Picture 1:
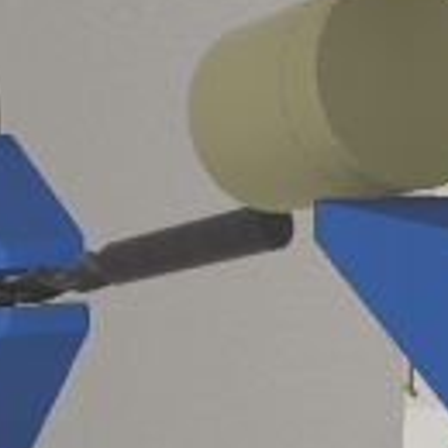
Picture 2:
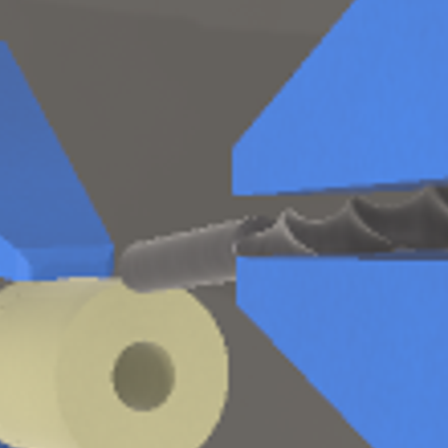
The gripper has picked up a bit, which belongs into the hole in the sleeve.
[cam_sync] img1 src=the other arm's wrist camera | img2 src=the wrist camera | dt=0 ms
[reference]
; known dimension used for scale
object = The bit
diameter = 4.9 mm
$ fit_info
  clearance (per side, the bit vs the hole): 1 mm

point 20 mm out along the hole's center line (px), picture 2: [249, 388]
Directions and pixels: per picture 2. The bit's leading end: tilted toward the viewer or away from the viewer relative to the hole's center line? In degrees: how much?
away, 9 degrees
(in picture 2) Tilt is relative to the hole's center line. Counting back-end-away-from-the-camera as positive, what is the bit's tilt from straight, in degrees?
-9 degrees
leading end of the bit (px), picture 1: [277, 224]
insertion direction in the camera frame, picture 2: [-0.49, 0.03, 0.87]
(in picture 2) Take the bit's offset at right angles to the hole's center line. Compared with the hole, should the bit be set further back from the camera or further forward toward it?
Further back
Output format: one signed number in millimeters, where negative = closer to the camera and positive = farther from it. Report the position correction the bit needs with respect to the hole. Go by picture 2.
1.4
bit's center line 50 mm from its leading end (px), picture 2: [364, 226]
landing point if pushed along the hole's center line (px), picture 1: [281, 223]
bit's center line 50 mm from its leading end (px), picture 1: [33, 283]
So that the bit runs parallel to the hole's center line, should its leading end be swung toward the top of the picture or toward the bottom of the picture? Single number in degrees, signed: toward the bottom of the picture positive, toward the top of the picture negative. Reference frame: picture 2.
-3
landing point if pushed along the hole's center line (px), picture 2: [138, 268]
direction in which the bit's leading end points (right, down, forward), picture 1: [0.59, -0.21, -0.78]
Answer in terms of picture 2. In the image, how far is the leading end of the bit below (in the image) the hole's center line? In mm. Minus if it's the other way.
-10.4
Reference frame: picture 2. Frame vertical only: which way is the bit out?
Toward the top
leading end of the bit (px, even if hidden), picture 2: [141, 268]
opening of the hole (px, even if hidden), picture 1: [275, 115]
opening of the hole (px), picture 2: [144, 376]
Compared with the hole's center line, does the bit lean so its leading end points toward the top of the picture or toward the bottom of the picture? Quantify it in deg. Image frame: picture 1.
up, 3 degrees
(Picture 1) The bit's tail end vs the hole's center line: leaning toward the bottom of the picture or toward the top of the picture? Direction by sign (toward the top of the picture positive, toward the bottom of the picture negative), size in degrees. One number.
-3
